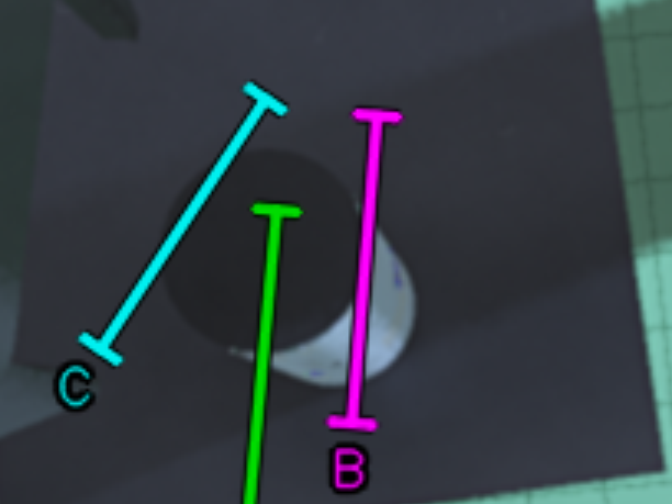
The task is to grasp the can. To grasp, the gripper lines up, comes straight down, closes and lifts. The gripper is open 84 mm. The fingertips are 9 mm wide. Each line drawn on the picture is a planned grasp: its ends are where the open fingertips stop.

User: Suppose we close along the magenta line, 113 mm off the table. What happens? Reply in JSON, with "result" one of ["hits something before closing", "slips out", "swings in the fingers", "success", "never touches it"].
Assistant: {"result": "slips out"}
